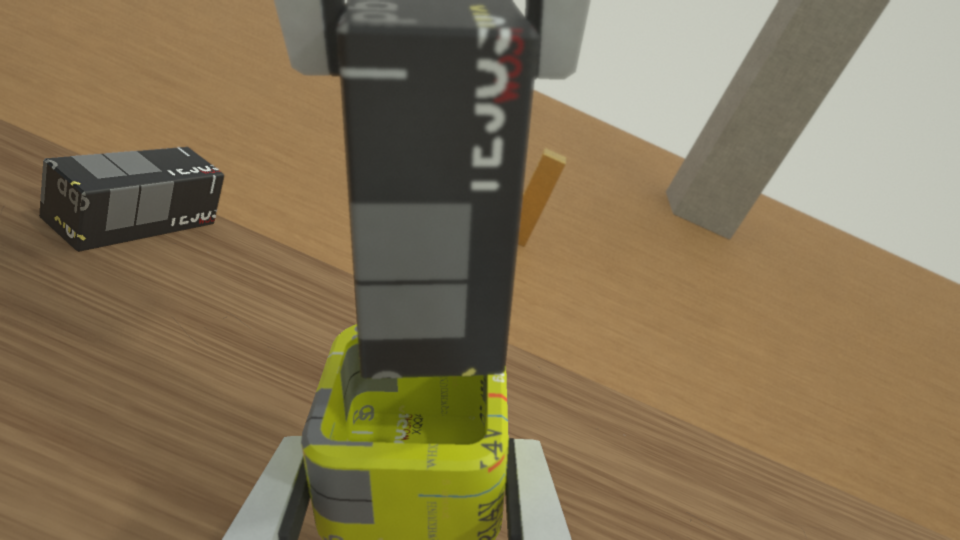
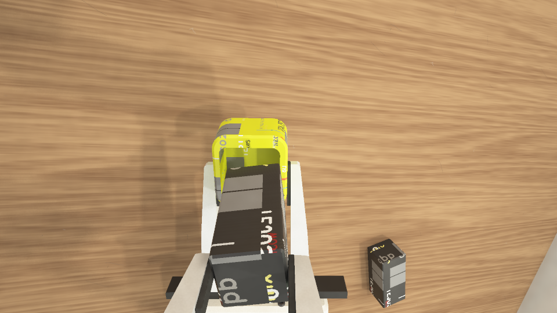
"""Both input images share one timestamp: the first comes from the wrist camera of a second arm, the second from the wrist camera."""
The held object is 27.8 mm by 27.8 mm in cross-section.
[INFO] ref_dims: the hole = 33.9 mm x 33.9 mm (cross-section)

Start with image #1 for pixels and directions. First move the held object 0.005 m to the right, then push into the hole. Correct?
Not yet. That move goes the wrong way. Turn the held object 7° clockwise, as seen from its tail end. Move the held object 0.005 m to the left. Then push it straight in.

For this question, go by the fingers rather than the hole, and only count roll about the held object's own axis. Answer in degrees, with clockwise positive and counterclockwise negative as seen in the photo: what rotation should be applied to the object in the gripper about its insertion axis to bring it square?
+7°

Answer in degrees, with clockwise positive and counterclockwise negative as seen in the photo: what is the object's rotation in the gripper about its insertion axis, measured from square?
-7°
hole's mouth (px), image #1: (411, 384)
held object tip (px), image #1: (431, 333)
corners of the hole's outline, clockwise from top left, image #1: (348, 335), (488, 339), (487, 445), (316, 440)
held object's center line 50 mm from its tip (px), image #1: (434, 98)
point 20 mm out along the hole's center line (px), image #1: (408, 310)
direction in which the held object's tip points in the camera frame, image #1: [-0.05, 0.83, 0.55]
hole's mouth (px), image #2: (249, 174)
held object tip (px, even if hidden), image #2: (256, 187)
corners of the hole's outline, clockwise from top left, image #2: (218, 147), (280, 148), (279, 200), (221, 199)
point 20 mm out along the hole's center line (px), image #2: (247, 194)
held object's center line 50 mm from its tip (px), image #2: (252, 254)
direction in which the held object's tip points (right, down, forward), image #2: [-0.02, -0.48, 0.88]
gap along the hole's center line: 0.014 m
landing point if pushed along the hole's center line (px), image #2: (258, 174)
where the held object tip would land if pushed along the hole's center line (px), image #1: (431, 384)

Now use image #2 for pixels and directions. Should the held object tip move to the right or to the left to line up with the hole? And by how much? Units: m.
left, 0.004 m

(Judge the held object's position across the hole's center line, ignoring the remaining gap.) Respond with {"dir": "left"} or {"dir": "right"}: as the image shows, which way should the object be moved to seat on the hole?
{"dir": "left"}

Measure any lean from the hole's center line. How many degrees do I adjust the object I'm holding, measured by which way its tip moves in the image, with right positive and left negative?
2°

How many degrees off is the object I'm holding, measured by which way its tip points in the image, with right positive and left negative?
-2°
